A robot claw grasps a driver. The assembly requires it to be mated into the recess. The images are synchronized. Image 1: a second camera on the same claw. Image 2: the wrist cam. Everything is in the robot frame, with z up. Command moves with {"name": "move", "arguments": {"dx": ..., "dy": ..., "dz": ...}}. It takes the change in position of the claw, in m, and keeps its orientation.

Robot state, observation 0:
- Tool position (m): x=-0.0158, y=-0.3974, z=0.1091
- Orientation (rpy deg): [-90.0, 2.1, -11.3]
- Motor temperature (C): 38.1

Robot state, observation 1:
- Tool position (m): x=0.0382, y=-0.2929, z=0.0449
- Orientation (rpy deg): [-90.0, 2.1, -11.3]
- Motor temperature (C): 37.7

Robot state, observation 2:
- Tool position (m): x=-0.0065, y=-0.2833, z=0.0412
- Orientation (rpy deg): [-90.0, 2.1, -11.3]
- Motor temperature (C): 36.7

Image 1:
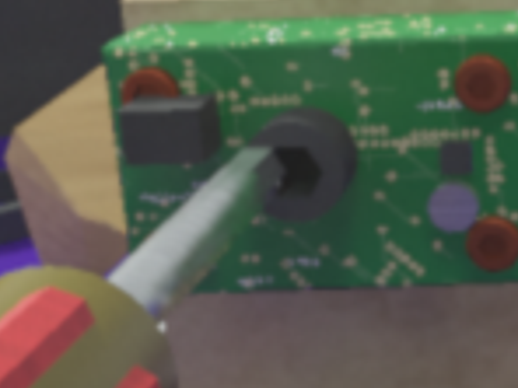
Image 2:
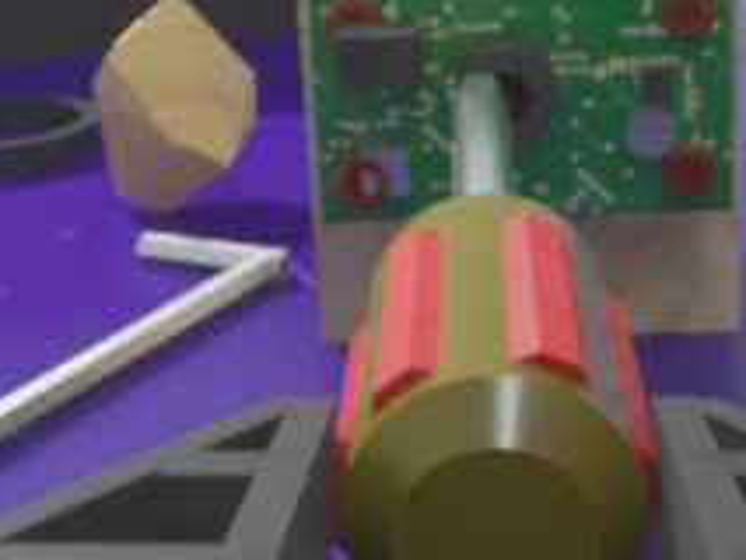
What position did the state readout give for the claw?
x=-0.0065, y=-0.2833, z=0.0412
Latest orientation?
[-90.0, 2.1, -11.3]
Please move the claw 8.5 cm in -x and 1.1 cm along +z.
{"name": "move", "arguments": {"dx": -0.0850, "dy": 0.0000, "dz": 0.0110}}
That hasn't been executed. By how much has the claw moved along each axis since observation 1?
x=-0.0447, y=0.0096, z=-0.0037
